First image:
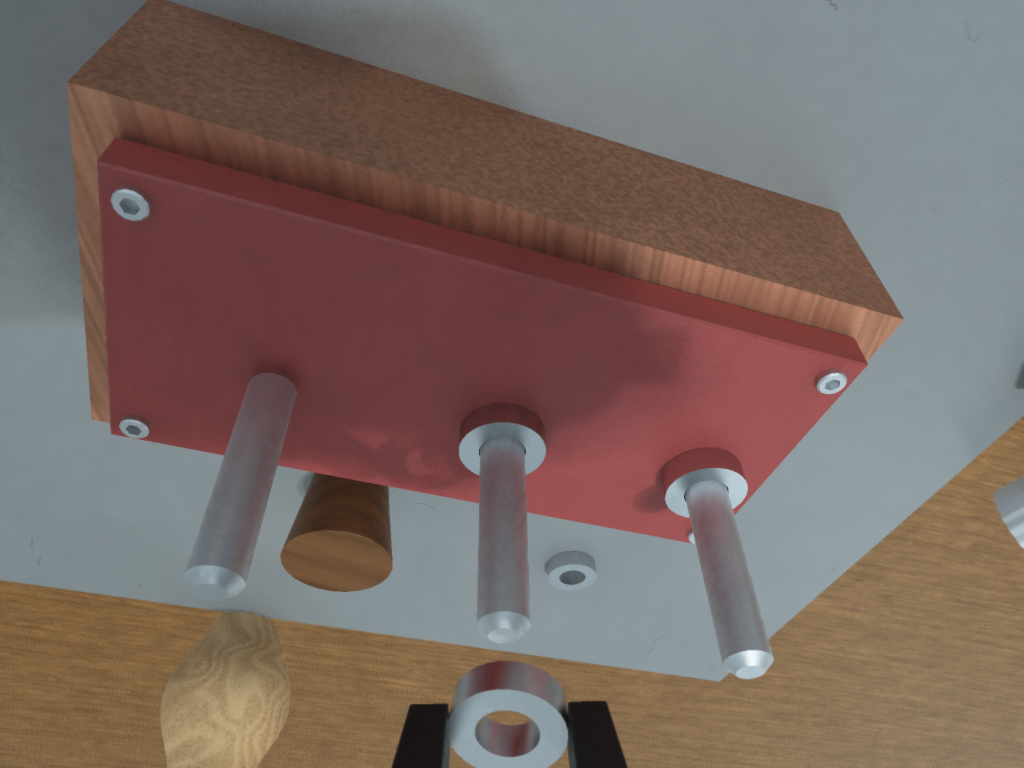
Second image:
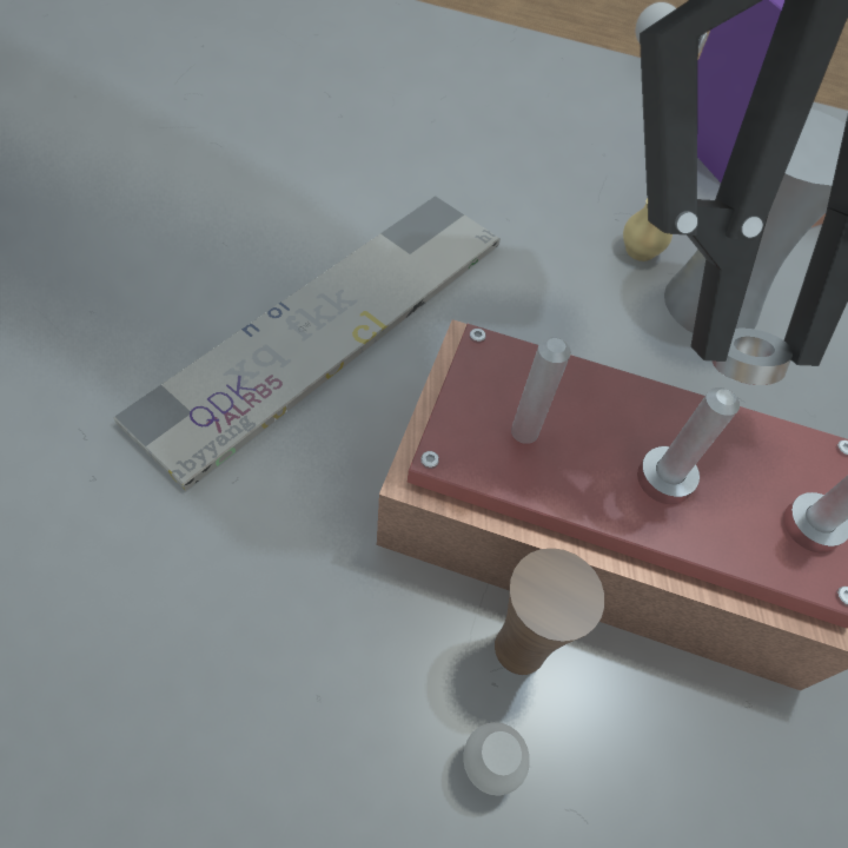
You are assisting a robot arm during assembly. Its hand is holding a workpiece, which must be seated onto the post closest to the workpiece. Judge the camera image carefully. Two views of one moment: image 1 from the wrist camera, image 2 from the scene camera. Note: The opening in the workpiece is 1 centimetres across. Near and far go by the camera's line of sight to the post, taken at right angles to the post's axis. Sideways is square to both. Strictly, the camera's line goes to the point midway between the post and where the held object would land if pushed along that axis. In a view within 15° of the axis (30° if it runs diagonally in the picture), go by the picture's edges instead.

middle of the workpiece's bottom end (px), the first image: (510, 702)
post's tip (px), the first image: (503, 635)
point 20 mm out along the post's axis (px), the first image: (504, 757)
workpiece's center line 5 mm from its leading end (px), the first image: (507, 729)
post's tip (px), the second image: (726, 397)
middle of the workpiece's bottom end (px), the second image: (747, 365)
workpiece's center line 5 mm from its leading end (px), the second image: (753, 349)
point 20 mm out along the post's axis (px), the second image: (760, 351)
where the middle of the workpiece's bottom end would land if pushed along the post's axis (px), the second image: (728, 392)
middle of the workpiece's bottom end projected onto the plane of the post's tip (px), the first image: (509, 631)
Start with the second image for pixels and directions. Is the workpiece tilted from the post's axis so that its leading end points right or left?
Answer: right
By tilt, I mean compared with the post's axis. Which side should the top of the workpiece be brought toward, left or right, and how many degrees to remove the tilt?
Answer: Right, 16°
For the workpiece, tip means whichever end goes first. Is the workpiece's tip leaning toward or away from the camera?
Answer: It's leaning toward the camera.
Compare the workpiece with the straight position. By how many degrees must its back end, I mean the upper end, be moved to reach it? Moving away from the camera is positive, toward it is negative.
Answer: -12°
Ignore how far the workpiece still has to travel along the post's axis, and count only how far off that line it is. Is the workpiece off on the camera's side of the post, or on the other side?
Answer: the other side
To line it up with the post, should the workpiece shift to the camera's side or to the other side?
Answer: the camera's side
